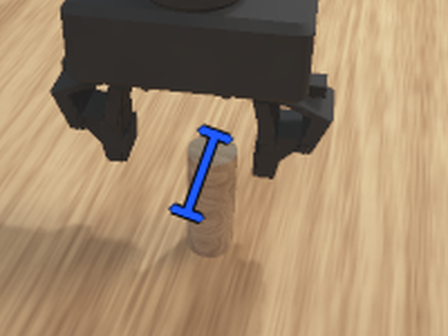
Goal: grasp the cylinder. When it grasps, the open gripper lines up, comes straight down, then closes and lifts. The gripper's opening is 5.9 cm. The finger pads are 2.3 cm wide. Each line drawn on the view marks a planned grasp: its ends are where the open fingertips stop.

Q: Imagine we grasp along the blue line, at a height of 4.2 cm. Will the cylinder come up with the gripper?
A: Yes
